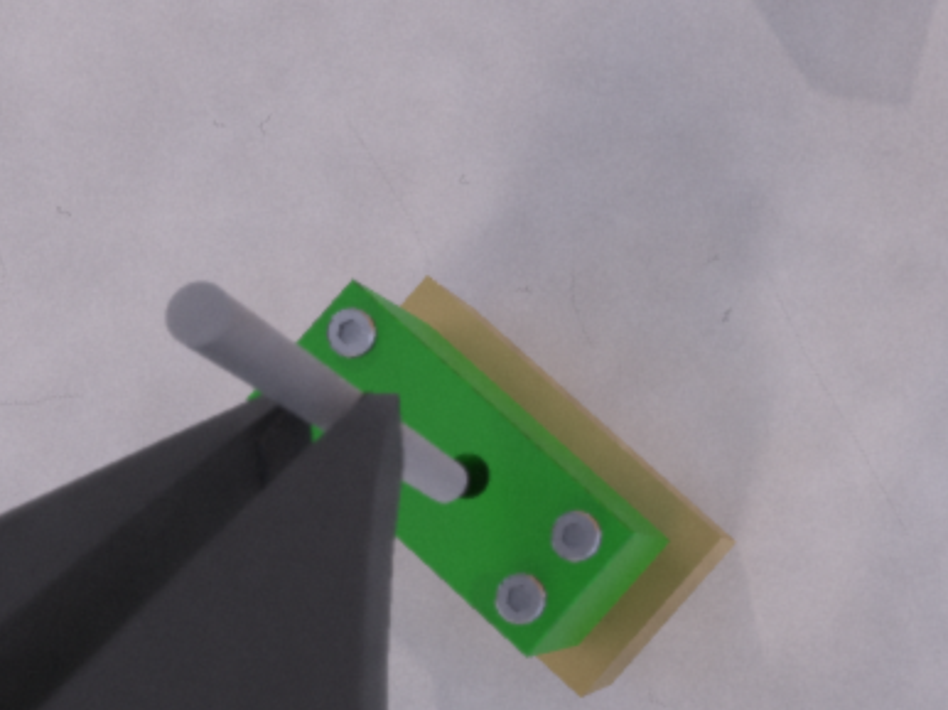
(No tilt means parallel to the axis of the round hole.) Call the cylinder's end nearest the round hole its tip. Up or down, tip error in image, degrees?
Down 6.6°
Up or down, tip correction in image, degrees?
Up 6.6°
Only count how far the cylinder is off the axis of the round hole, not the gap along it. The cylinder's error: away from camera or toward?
Toward the camera.
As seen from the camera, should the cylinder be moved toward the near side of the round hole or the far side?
far
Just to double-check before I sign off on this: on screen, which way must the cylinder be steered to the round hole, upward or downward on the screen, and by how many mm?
Upward, 1.3 mm
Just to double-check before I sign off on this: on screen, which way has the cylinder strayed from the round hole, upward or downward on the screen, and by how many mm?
Downward, 1.3 mm
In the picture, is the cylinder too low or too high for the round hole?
It's too low in the picture.
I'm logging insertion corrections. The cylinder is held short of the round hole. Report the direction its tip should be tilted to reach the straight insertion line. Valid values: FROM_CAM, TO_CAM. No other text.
FROM_CAM
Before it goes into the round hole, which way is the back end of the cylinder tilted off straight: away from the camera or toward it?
The back end is tilted 2.2° away from the camera.
